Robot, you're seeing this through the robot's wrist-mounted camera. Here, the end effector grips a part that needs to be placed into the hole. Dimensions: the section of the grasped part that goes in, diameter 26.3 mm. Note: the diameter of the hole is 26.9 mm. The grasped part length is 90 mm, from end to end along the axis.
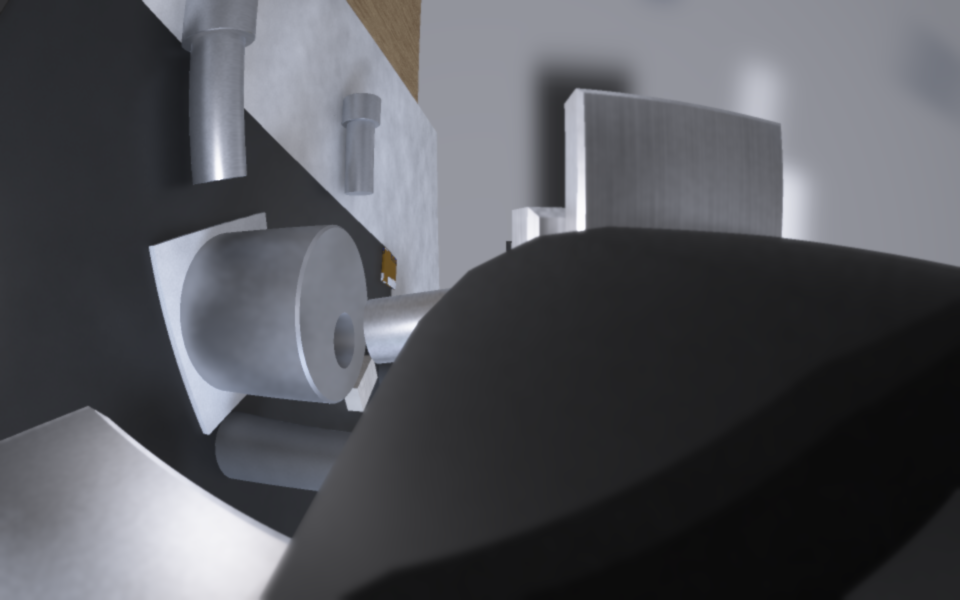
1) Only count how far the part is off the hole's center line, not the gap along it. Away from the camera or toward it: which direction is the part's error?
Toward the camera.

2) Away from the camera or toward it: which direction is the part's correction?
Away from the camera.

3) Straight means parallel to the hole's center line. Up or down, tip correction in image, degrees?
Up 8°

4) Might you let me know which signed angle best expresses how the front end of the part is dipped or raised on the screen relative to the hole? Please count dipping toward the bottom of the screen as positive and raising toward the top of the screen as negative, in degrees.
+8°

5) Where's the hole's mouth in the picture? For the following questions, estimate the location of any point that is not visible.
(344, 340)

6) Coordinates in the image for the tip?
(374, 331)

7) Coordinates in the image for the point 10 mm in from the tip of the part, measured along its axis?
(398, 328)

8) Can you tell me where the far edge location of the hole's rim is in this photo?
(354, 340)

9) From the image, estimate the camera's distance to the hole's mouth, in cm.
19.2 cm

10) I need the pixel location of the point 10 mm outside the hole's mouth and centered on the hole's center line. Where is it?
(364, 341)

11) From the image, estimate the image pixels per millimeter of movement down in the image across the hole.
2.1

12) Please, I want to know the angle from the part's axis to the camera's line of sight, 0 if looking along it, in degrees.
72

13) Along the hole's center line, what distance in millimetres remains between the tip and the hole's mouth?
23 mm

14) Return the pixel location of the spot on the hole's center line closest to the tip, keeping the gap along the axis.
(390, 341)

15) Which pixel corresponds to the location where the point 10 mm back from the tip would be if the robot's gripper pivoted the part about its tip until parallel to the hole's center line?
(398, 331)

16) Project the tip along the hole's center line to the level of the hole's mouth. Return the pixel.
(324, 330)
